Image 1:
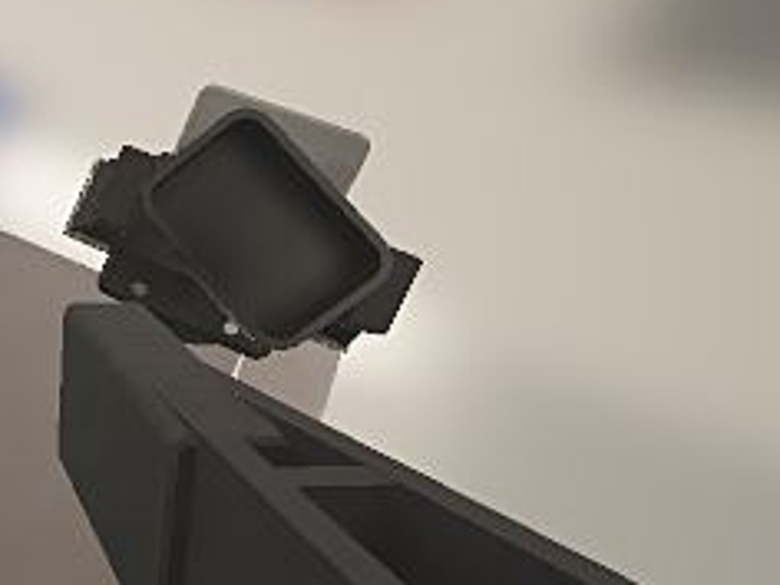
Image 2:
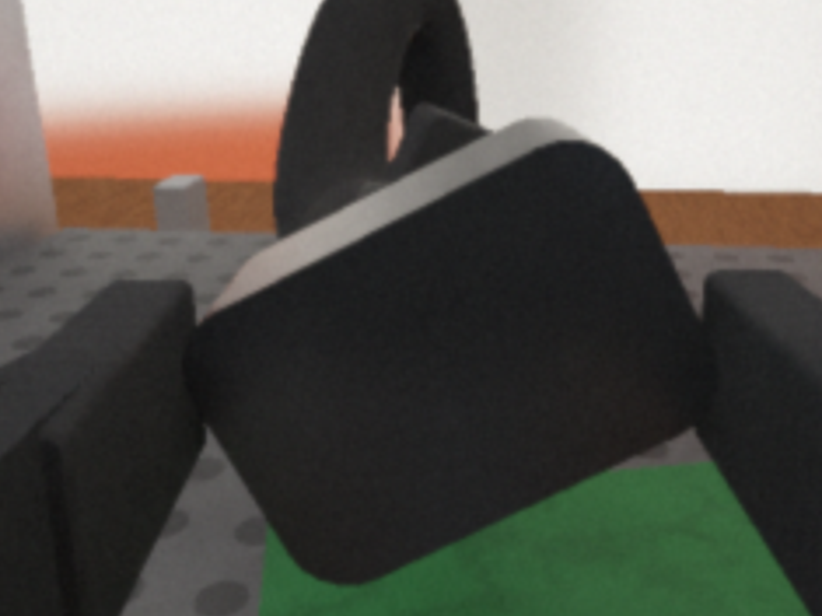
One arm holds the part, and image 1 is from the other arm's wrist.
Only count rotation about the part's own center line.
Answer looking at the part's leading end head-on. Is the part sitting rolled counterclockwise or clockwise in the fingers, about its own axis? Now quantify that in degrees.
clockwise, 27°
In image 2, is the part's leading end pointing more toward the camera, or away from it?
away
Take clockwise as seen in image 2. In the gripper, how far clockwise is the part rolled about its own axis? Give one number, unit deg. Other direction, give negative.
-27
